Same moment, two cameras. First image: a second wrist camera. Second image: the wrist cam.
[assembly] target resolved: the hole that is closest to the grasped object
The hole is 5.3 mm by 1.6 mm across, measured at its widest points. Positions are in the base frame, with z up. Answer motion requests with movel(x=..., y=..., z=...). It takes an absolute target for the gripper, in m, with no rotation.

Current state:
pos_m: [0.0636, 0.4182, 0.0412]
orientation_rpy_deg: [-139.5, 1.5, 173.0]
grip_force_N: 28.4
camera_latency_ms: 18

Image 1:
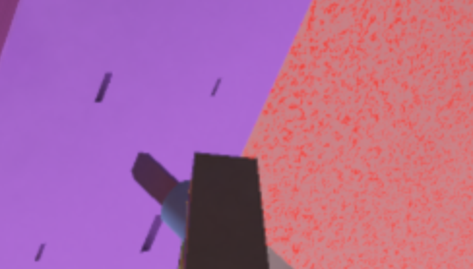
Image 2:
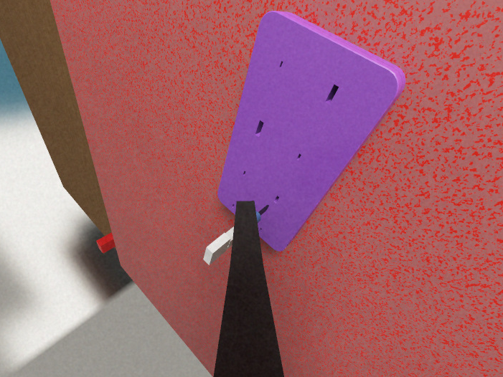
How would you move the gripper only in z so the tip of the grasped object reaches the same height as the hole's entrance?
movel(x=0.0636, y=0.4182, z=0.0272)
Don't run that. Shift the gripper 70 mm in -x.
movel(x=-0.0064, y=0.4182, z=0.0412)
